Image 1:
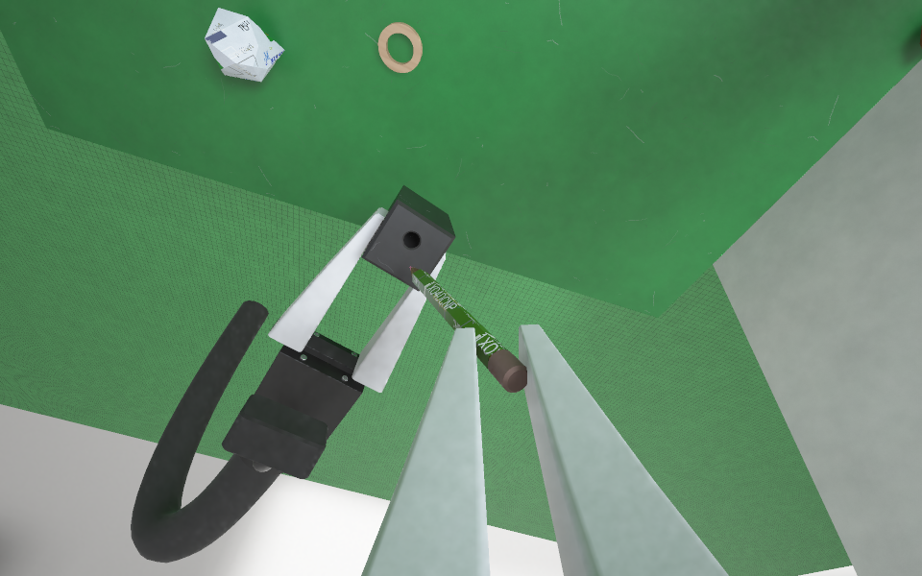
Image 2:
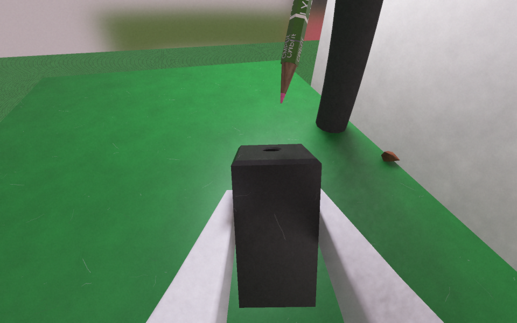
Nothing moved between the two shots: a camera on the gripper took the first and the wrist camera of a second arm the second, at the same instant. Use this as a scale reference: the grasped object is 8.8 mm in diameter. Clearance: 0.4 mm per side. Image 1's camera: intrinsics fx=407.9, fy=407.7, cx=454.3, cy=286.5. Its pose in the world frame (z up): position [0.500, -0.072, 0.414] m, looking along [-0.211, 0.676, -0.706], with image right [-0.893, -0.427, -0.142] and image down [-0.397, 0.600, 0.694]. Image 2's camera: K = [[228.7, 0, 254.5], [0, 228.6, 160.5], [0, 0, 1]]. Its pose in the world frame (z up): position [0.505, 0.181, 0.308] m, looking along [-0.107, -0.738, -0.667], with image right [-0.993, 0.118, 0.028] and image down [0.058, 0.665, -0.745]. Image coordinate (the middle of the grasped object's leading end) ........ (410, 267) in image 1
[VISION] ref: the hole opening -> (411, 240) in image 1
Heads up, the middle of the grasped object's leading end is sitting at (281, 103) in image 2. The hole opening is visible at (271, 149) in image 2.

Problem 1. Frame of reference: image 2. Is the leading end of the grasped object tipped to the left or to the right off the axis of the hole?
Left

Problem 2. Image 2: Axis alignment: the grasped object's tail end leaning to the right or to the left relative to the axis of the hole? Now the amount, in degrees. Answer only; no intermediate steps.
13° right

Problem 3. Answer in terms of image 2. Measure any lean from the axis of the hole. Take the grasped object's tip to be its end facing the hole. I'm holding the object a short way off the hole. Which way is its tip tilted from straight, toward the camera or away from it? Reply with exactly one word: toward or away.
toward

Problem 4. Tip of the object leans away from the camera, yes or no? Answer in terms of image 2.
No

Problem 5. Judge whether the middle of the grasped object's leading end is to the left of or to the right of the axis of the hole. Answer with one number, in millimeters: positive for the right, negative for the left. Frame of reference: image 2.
+5

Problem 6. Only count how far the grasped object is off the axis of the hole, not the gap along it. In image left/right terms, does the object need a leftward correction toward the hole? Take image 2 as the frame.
Yes

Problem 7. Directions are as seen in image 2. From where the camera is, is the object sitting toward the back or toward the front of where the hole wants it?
front

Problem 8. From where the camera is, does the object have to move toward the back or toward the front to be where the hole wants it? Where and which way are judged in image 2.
back
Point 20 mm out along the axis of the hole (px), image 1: (410, 249)
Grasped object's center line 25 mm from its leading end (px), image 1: (423, 281)
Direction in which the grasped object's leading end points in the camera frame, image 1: [-0.35, -0.31, 0.88]
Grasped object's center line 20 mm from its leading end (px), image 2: (289, 62)
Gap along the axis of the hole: 25 mm
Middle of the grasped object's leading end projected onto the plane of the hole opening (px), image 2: (281, 151)
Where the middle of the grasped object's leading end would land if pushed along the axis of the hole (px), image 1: (411, 255)

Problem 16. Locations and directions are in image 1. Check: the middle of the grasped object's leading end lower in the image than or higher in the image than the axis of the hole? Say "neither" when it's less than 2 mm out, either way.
Lower
